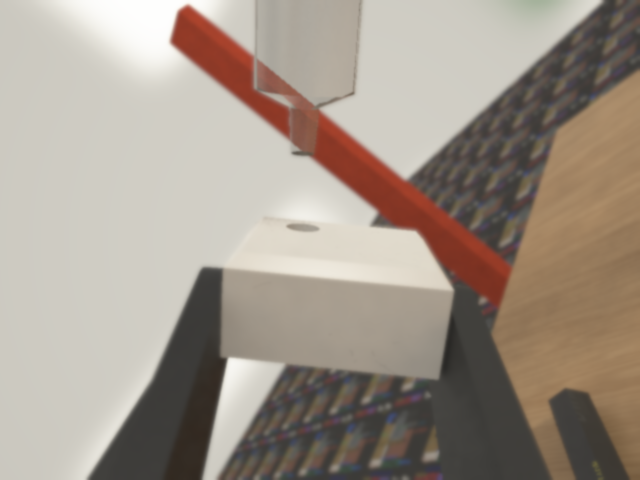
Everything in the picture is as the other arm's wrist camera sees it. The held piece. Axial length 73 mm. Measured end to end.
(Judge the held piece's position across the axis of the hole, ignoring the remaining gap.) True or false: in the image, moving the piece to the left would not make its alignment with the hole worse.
False

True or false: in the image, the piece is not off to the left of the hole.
False

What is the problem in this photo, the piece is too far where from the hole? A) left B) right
A

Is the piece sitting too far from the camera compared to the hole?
Yes

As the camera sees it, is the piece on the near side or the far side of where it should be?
the far side

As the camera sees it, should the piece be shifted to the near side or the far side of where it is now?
the near side

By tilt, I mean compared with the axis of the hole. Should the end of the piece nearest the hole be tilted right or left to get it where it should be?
left

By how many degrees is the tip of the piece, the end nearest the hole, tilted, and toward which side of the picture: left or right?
2° to the right

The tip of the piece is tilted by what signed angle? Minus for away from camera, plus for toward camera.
-7°
